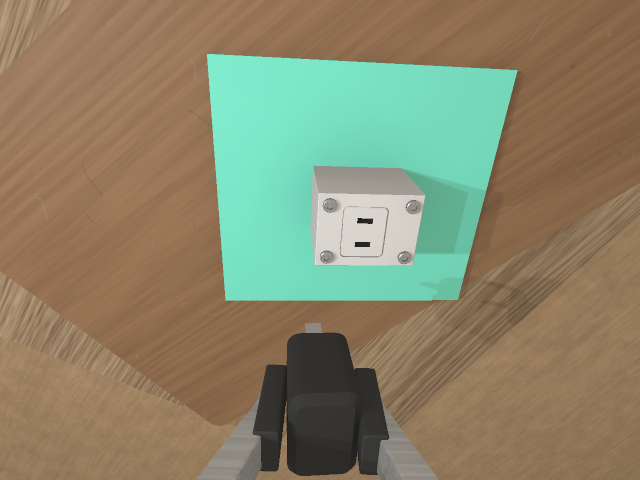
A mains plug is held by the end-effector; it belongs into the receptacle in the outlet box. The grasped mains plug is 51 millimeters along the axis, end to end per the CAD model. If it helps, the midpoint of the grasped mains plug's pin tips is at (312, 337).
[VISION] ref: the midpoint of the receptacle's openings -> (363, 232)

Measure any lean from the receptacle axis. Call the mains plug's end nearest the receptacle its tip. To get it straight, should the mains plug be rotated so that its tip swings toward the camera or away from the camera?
Toward the camera
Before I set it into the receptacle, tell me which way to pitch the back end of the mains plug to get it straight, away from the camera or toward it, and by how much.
Away from the camera by 5°
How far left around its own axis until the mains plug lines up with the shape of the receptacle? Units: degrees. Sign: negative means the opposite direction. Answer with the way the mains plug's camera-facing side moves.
0
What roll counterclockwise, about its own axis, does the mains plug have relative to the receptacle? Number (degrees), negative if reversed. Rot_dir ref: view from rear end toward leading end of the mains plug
0
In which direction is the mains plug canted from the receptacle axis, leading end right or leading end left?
Left
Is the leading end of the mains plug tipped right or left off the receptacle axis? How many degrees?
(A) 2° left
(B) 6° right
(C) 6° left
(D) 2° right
A
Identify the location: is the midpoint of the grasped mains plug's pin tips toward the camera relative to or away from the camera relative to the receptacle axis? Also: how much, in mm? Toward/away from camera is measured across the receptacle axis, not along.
20.5 mm away
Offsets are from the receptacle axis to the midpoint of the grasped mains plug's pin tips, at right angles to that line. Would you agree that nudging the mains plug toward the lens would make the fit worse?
No
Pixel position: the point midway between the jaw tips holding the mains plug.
(319, 382)
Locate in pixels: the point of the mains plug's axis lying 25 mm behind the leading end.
(317, 379)
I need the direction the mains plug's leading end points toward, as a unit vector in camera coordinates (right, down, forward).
[-0.09, -0.37, 0.93]
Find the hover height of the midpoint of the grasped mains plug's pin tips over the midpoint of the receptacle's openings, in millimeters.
42.5
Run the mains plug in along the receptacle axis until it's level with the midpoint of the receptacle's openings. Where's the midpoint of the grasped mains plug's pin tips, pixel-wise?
(307, 280)
